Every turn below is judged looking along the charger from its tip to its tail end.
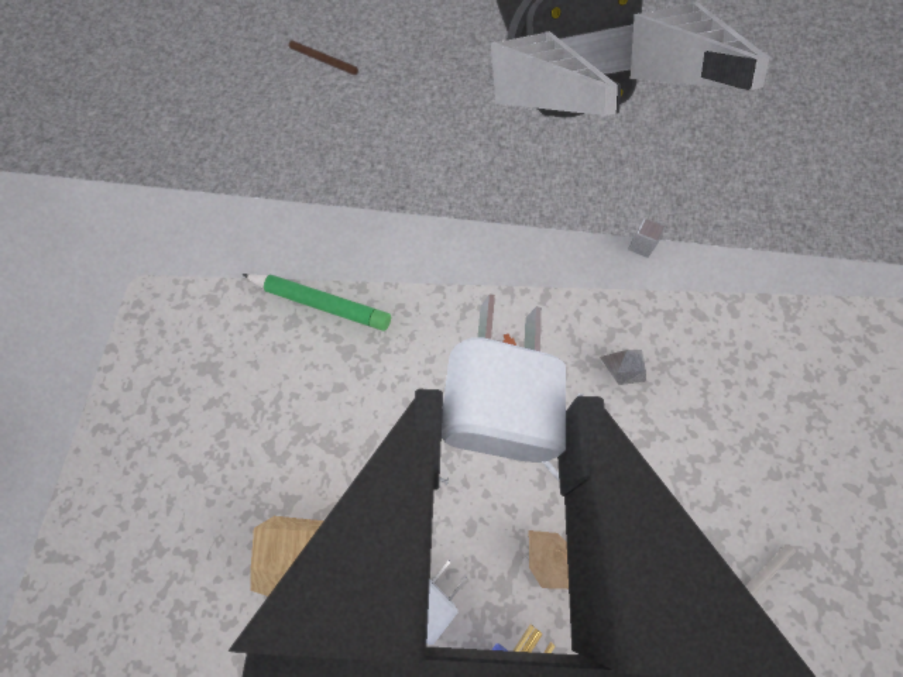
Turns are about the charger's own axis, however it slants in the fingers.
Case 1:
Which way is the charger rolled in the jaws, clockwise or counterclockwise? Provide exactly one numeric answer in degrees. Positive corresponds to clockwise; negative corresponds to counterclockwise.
-15
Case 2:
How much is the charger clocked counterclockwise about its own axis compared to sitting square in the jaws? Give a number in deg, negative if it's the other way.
15
